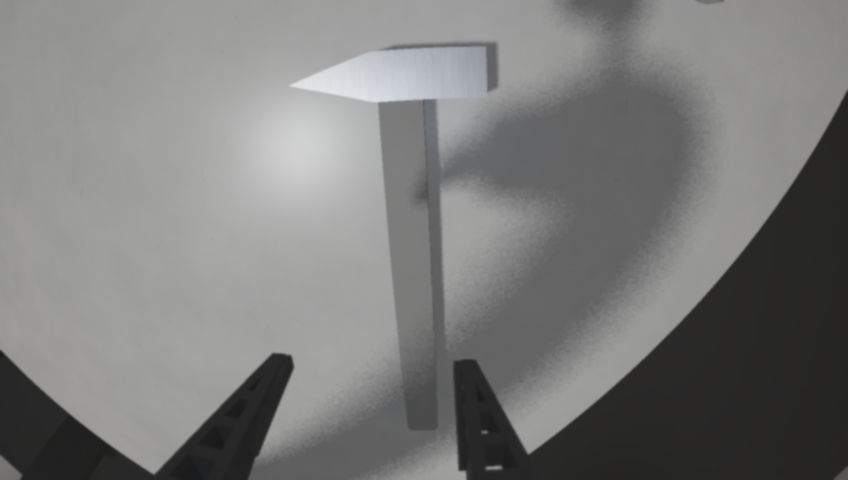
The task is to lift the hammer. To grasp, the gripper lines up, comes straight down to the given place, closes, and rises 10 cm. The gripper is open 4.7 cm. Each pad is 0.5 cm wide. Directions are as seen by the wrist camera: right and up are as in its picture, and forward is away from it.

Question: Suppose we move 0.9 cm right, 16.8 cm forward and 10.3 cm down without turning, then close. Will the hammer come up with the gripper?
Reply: No.

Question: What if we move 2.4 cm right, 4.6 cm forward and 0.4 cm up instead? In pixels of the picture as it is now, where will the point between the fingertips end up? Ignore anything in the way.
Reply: [447, 321]

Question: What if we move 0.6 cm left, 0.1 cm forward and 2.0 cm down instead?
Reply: [354, 424]
